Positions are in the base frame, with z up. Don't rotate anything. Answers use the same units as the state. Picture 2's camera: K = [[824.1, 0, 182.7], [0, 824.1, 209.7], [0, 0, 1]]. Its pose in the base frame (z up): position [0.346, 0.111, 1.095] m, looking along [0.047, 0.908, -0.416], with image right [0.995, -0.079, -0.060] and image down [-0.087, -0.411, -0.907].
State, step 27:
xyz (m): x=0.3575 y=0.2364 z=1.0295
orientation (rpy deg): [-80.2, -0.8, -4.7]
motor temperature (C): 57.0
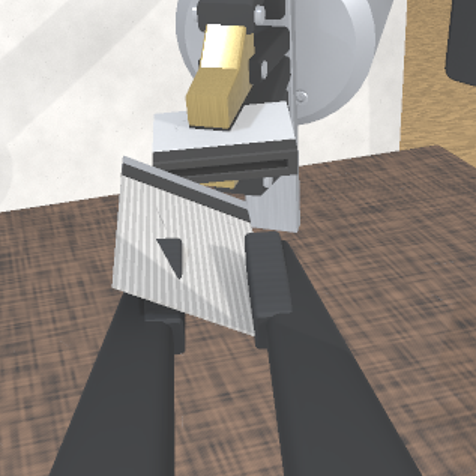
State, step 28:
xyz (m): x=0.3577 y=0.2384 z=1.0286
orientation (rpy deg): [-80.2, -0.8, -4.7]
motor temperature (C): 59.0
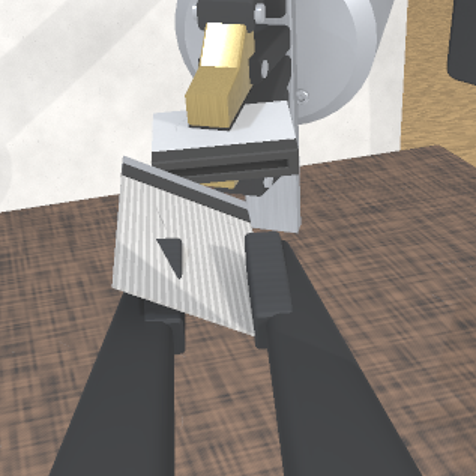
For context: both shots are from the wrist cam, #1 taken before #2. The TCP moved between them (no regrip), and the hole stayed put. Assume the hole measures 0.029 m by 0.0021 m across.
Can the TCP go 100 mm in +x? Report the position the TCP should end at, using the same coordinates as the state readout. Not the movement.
x=0.4577 y=0.2384 z=1.0286
